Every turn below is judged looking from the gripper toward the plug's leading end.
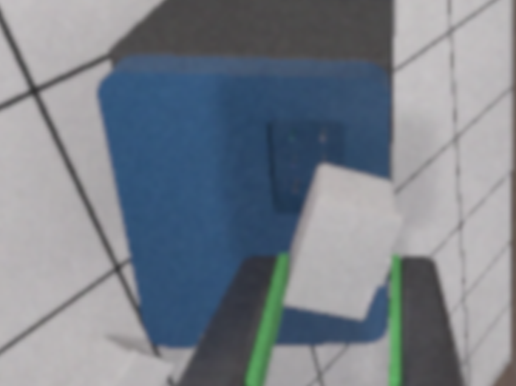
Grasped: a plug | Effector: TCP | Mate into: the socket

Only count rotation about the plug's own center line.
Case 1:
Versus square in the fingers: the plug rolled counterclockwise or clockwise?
Clockwise

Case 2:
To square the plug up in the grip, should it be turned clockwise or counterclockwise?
Counterclockwise
